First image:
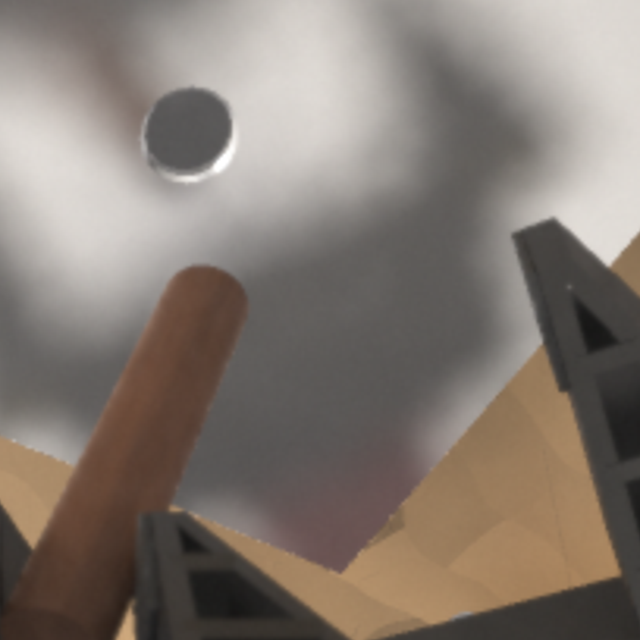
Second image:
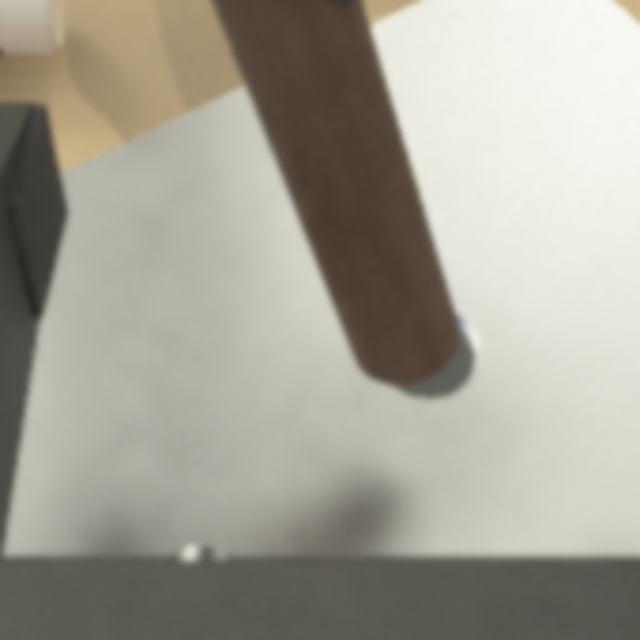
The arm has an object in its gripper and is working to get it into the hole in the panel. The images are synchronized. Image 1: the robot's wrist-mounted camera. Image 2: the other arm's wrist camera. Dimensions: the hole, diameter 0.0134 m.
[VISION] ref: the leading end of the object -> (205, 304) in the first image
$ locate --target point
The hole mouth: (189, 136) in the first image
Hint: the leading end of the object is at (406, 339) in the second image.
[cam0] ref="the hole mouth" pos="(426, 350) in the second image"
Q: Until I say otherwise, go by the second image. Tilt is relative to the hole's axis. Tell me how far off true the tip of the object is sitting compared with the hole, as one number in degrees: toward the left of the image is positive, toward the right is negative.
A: -19°
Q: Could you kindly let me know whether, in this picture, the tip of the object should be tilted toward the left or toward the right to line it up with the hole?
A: The tip should be tilted toward the left.
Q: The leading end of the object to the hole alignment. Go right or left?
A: Right
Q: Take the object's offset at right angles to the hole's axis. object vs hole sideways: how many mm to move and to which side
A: 2.7 mm, right
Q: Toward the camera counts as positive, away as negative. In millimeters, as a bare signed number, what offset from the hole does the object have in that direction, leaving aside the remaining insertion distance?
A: 14.1
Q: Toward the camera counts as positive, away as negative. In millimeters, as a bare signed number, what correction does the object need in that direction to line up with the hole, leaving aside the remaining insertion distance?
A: -14.1
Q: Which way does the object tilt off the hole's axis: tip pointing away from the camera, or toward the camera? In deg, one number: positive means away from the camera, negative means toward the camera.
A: -3
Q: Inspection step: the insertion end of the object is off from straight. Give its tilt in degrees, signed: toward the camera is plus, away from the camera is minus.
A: 3°
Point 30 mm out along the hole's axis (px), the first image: (208, 227)
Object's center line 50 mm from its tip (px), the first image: (107, 519)
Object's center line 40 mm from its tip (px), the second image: (318, 86)
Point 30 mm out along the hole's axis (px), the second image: (456, 222)
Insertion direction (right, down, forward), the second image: [-0.10, 0.57, 0.81]
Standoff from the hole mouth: 25.4 mm
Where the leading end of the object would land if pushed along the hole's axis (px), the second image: (385, 439)
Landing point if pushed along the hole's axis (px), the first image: (190, 223)
